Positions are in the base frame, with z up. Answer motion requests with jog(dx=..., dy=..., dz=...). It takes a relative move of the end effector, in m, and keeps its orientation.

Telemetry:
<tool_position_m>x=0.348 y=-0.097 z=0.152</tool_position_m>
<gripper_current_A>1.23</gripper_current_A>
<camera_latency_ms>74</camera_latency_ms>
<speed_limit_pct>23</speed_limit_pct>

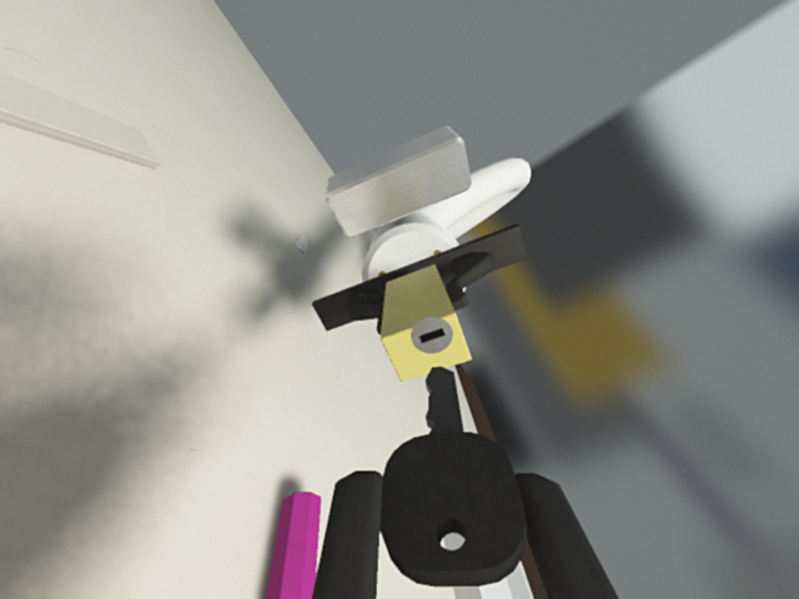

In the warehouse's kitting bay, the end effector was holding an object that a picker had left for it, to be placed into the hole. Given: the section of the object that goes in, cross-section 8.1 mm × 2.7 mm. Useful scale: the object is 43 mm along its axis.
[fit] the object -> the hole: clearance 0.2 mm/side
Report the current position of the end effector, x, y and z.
x=0.348 y=-0.097 z=0.152
